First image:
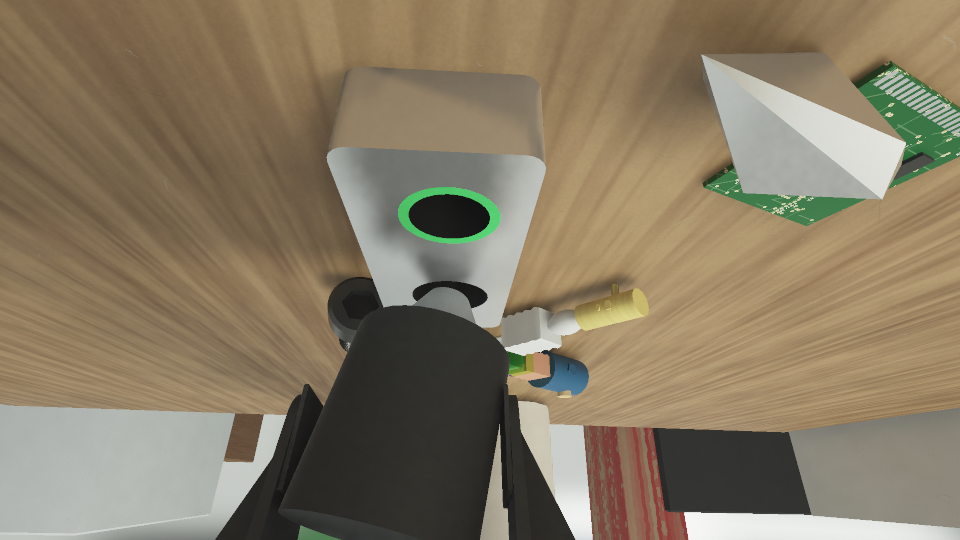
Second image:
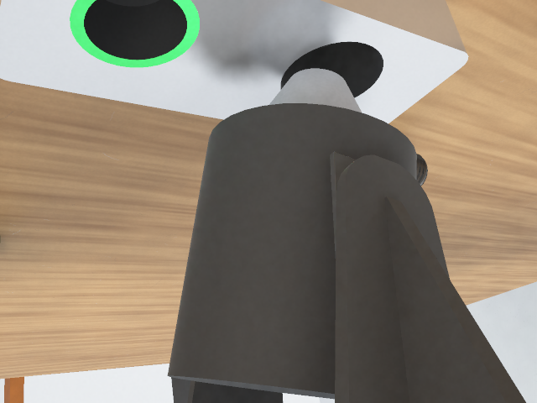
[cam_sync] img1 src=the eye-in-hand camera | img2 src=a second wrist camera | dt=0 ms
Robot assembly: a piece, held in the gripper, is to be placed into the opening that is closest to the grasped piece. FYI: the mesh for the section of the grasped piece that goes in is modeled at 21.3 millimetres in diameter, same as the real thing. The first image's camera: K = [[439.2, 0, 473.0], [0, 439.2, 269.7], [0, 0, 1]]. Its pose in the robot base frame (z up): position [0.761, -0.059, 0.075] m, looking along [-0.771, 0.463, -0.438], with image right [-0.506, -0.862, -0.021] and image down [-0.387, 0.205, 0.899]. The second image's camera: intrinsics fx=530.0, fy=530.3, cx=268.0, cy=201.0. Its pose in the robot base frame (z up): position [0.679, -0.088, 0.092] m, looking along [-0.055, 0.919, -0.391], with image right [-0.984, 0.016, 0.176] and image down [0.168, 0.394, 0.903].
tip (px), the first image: (448, 300)
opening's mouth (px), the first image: (450, 296)
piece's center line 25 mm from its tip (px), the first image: (426, 373)
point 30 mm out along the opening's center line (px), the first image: (445, 391)
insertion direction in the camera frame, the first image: [0.02, -0.90, 0.44]
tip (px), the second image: (317, 85)
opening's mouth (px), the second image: (331, 77)
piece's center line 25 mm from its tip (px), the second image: (307, 187)
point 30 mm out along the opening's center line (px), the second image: (363, 193)
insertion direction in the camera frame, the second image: [-0.18, -0.90, 0.39]
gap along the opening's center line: 3.2 mm
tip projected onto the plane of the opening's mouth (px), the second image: (314, 74)
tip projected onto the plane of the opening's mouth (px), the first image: (449, 290)
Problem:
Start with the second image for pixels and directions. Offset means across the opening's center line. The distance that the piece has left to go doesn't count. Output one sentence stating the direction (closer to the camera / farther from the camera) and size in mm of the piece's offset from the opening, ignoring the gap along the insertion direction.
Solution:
The piece is 3.4 mm closer to the camera.
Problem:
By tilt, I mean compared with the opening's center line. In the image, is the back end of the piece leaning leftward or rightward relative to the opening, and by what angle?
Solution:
Leftward, 17°
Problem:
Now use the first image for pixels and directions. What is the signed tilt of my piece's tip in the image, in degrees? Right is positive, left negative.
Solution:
11°
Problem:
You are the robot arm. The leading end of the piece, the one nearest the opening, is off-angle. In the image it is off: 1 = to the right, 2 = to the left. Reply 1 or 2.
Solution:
1
